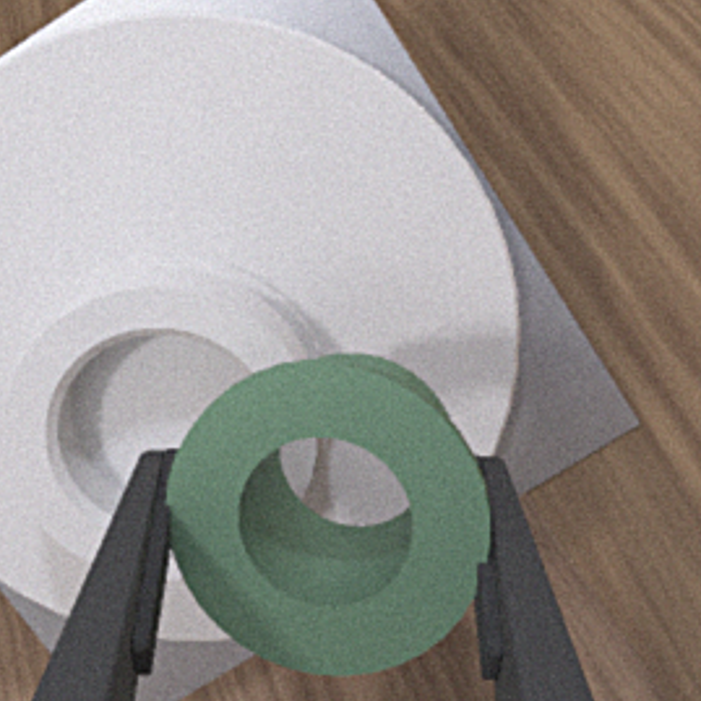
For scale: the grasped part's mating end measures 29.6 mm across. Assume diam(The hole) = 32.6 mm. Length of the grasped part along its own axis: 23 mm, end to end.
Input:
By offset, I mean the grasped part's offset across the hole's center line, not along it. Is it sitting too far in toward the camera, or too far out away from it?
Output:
Too far in toward the camera

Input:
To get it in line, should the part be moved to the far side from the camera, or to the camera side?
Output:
To the far side from the camera, 9 mm.

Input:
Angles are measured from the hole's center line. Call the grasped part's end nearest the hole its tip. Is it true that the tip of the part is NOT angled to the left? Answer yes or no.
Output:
yes

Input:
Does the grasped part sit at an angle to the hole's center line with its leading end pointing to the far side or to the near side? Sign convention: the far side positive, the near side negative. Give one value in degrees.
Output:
1
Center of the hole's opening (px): (160, 437)
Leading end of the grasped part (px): (354, 453)
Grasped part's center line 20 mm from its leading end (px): (329, 512)
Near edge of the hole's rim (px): (177, 339)
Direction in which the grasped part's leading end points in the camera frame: [0.14, -0.15, 0.98]
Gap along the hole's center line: 15 mm
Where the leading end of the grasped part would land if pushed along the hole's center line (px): (352, 413)
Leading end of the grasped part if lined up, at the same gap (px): (144, 480)
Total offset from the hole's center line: 30 mm
